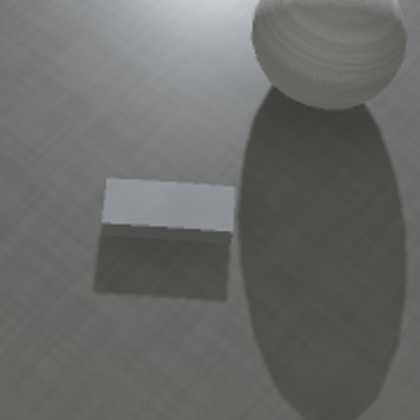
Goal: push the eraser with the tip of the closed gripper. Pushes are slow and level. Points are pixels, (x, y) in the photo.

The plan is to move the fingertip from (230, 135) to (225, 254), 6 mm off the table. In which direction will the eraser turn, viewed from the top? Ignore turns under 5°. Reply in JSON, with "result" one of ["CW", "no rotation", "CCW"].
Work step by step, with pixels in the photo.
In the photo, it goes mostly down.
The center of mass is at (168, 210).
The push's line passes right of the center of mass.
Pushing down, right of the center of mass, turns it clockwise.
Answer: {"result": "CW"}
